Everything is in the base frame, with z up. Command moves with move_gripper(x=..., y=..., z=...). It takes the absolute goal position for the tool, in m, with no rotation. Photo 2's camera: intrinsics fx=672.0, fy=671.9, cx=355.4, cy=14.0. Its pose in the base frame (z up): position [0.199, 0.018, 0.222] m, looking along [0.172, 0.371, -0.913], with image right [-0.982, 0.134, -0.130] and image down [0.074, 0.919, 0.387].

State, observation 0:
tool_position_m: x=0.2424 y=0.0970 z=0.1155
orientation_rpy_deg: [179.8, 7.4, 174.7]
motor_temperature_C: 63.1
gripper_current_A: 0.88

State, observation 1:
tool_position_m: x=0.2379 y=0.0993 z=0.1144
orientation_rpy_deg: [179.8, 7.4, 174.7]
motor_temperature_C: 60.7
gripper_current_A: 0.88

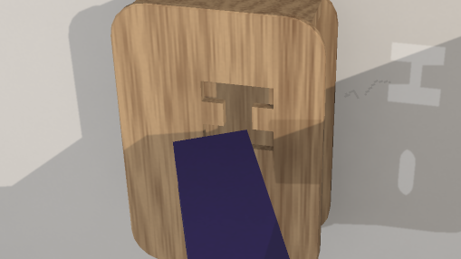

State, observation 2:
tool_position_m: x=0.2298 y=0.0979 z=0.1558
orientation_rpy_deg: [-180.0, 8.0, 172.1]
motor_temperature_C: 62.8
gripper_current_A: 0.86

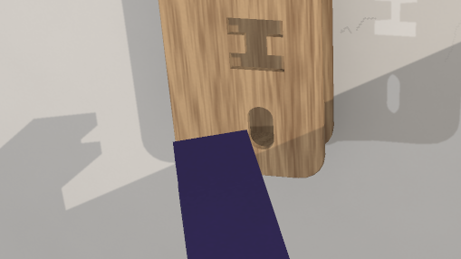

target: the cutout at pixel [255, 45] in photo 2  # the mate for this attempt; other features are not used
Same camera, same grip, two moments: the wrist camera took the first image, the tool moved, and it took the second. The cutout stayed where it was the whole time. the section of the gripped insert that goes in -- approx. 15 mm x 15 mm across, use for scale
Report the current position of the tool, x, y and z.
x=0.2298 y=0.0979 z=0.1558

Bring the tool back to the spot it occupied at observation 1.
move_gripper(x=0.2379, y=0.0993, z=0.1144)

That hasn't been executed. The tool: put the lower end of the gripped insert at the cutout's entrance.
move_gripper(x=0.2324, y=0.0919, z=0.1090)

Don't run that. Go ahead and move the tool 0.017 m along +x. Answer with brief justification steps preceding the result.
Now at x=0.2298 y=0.0979 z=0.1558
Move by x=0.0170 y=0.0000 z=0.0000
x: 0.2298 + 0.0170 = 0.2468
y: 0.0979 + 0.0000 = 0.0979
z: 0.1558 + 0.0000 = 0.1558
So: move_gripper(x=0.2468, y=0.0979, z=0.1558)
